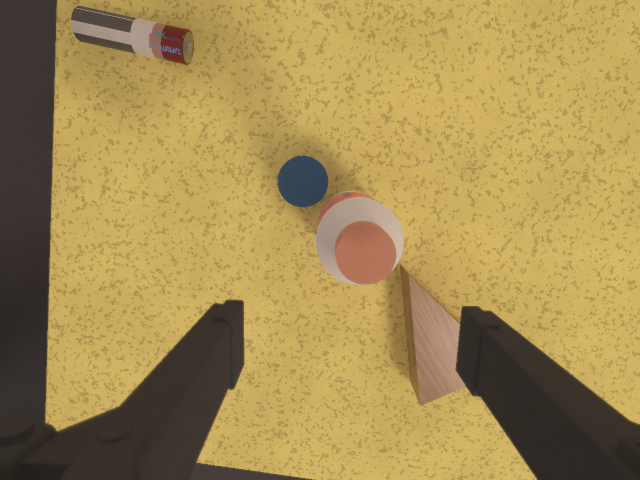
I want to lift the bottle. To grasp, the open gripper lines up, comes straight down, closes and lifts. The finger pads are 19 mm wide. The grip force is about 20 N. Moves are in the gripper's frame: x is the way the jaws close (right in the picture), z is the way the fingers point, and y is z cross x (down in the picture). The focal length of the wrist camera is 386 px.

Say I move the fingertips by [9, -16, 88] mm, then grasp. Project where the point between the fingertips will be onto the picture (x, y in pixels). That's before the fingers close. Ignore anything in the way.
[358, 238]

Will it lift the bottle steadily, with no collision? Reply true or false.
true

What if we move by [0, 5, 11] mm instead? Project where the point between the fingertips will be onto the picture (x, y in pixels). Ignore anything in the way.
[348, 336]

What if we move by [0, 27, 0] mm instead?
[347, 411]

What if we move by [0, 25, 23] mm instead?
[345, 371]

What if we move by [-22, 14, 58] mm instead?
[295, 309]
